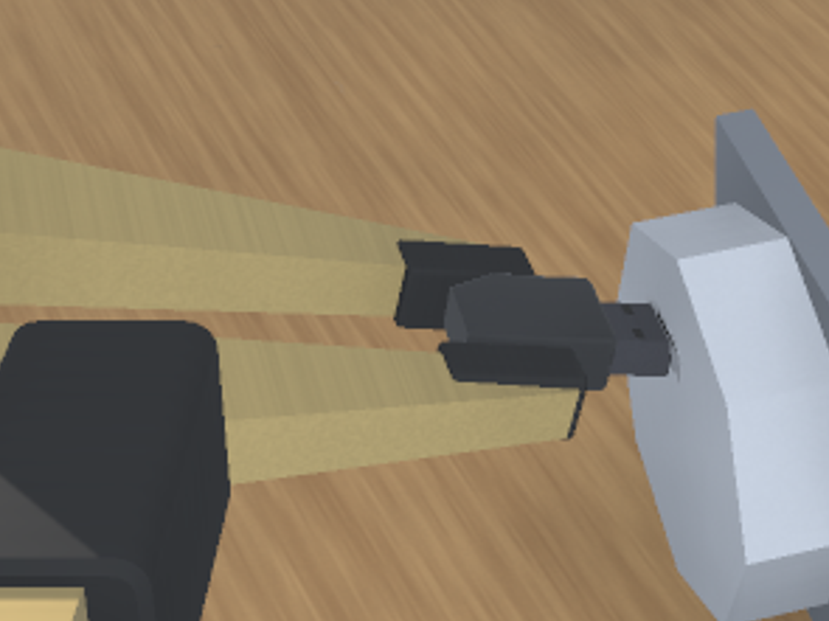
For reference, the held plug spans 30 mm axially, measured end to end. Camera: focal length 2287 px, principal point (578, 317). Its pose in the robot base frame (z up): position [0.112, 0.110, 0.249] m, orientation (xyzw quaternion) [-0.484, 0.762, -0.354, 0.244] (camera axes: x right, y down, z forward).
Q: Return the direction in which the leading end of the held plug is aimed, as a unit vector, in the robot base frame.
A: [-0.19, -0.95, -0.24]
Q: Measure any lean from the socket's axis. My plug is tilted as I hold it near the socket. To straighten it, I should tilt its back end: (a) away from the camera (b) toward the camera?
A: a
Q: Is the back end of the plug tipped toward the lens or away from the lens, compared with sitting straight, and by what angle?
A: Toward the lens, 7°
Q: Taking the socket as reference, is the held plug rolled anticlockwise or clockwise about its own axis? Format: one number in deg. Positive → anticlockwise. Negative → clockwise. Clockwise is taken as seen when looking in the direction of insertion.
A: +4
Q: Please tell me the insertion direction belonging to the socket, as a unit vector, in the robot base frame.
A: [-0.14, -0.99, 0.00]
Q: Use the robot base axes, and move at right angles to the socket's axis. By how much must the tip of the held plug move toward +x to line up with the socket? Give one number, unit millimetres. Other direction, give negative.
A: 0.0
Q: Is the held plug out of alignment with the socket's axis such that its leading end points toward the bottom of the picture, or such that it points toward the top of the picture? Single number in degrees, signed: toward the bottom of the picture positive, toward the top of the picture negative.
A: +13
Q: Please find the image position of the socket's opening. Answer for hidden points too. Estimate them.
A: (663, 335)
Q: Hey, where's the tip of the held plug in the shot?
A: (658, 335)
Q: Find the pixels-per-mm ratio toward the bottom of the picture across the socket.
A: 7.0
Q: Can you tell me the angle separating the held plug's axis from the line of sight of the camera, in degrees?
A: 70°
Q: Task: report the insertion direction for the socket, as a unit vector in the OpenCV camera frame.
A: [0.96, -0.20, 0.20]
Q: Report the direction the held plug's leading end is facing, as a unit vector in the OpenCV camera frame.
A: [0.95, 0.03, 0.30]
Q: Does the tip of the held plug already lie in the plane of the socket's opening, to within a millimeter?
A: yes
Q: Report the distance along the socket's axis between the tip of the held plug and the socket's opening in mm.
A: 0.8 mm
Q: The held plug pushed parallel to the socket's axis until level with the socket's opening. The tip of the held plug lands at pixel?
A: (663, 334)
